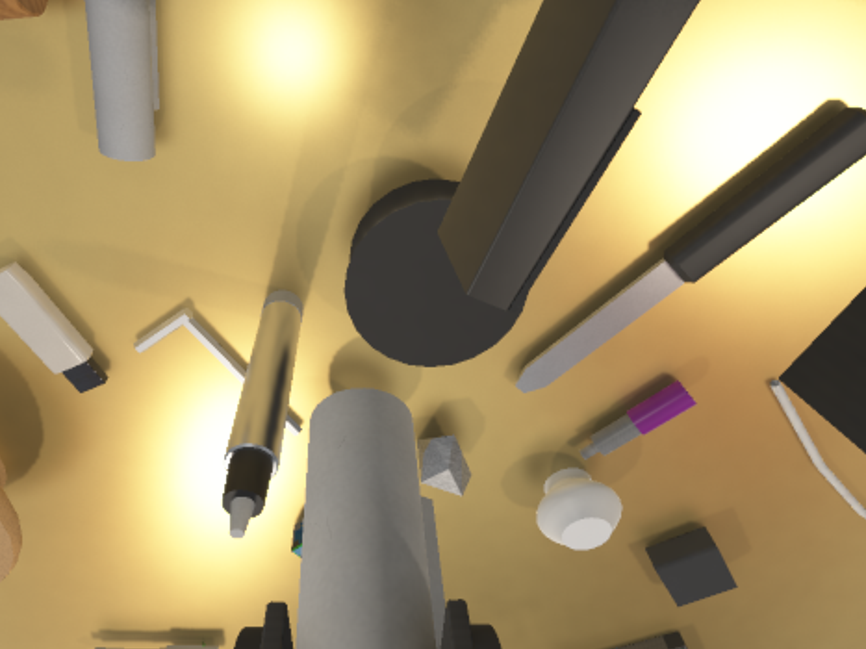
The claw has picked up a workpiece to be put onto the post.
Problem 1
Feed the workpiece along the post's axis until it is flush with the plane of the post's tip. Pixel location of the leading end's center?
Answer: (360, 354)

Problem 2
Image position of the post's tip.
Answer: (236, 534)

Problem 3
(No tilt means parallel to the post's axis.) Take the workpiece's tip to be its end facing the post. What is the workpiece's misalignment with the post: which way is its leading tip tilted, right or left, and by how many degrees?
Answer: Left, 2 degrees

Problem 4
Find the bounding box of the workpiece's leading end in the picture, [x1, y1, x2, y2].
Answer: [309, 386, 412, 455]

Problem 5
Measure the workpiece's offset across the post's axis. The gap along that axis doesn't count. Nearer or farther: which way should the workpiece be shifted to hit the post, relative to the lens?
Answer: Farther

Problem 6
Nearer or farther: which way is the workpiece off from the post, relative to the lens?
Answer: Nearer

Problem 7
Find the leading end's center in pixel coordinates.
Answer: (361, 423)

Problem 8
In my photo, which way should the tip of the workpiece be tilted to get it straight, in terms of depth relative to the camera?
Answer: Away from the camera

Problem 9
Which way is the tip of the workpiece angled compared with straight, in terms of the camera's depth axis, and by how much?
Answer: Toward the camera, 8°

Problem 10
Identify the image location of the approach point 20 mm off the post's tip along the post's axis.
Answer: (220, 614)

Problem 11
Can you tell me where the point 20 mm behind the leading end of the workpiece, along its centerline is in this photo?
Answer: (363, 539)
